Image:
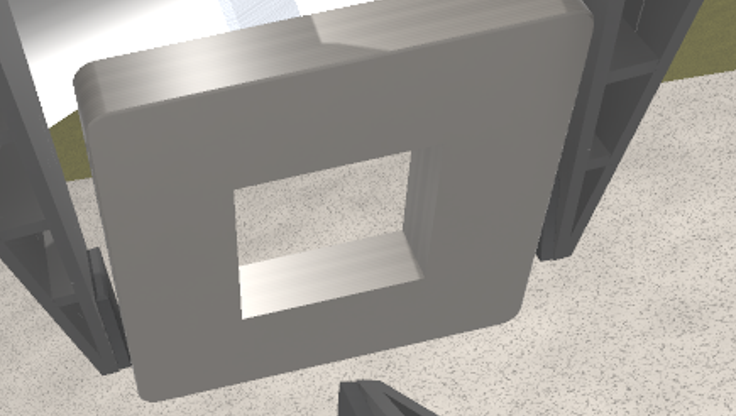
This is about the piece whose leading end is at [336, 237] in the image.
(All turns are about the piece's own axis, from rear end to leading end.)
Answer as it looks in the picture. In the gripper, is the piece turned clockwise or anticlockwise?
Clockwise
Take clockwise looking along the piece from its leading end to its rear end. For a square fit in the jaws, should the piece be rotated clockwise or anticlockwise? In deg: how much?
4° anticlockwise
